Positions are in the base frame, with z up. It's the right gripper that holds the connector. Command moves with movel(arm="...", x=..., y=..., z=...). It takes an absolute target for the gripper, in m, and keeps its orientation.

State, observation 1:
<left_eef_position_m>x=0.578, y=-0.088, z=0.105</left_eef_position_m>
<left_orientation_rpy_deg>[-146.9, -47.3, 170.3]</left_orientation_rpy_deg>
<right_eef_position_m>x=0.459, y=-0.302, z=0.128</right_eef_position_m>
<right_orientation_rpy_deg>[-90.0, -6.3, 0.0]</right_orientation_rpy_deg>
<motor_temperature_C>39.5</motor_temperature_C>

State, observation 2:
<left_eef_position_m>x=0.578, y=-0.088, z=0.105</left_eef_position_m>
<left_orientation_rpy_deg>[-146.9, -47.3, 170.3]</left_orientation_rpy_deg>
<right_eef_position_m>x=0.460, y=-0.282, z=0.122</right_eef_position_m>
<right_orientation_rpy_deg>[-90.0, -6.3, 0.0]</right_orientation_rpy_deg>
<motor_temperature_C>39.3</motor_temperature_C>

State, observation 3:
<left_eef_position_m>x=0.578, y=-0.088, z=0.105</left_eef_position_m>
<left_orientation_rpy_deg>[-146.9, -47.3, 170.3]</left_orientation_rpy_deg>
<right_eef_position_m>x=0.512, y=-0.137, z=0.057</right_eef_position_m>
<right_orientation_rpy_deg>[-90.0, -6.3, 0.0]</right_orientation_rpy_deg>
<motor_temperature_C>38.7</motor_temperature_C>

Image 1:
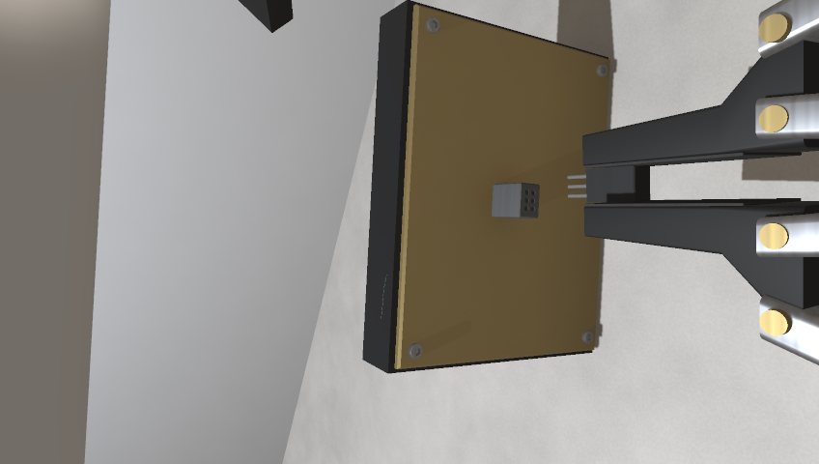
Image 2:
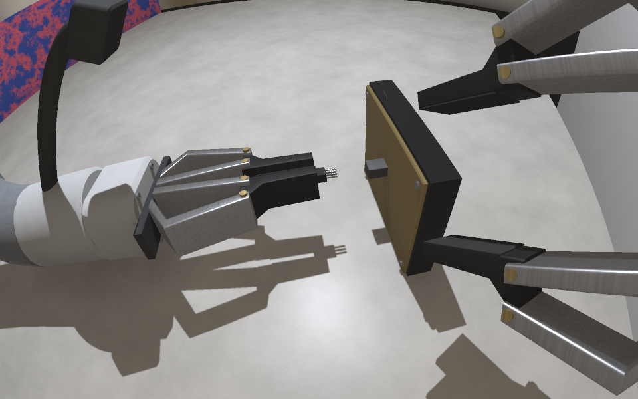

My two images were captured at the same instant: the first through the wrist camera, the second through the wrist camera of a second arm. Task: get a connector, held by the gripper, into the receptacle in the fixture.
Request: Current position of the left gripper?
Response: x=0.578, y=-0.088, z=0.105
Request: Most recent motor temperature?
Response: 38.7 C
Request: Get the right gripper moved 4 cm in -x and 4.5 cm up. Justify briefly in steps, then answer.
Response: Now at x=0.512, y=-0.137, z=0.057
Move by x=-0.040, y=0.000, z=0.045
x: 0.512 - 0.040 = 0.472
y: -0.137 + 0.000 = -0.137
z: 0.057 + 0.045 = 0.102
Final answer: movel(arm="right", x=0.472, y=-0.137, z=0.102)
